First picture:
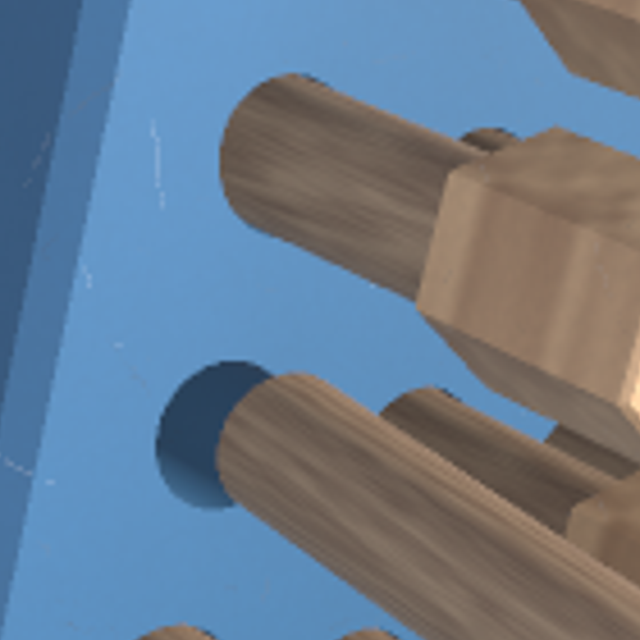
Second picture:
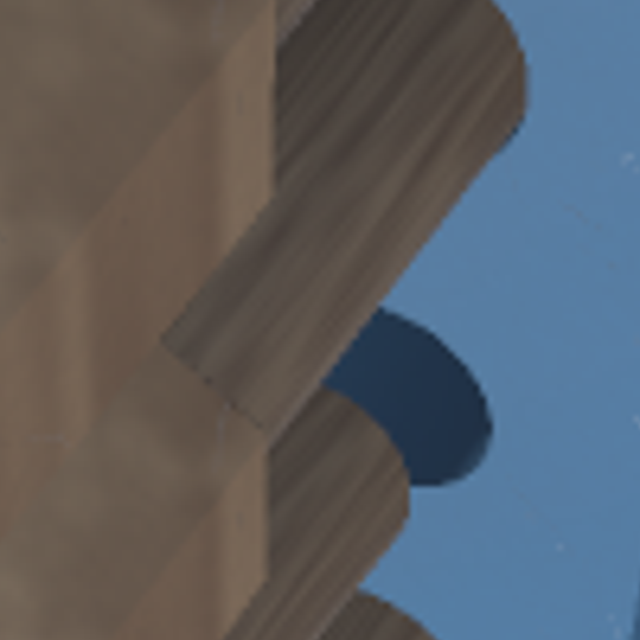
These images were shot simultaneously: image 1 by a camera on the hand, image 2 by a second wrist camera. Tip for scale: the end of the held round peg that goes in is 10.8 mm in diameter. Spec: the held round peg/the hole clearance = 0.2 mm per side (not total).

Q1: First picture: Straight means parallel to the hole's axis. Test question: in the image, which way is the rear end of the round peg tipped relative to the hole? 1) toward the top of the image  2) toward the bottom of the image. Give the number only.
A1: 2
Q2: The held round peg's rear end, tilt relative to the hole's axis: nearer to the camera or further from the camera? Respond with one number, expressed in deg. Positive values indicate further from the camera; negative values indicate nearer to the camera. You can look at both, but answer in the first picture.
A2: 1.4
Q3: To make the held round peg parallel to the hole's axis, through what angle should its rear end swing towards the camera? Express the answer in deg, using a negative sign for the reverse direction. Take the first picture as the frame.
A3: 1.4
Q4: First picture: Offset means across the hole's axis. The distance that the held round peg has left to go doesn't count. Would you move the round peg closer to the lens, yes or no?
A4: Yes
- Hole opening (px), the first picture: [225, 436]
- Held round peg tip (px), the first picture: [283, 443]
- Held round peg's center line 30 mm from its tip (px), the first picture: [551, 630]
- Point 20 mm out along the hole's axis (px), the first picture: [397, 533]
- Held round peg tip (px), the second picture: [312, 468]
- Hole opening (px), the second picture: [387, 397]
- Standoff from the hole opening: 5 mm
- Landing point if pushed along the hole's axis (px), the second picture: [360, 404]
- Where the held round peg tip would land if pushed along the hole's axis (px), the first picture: [245, 422]
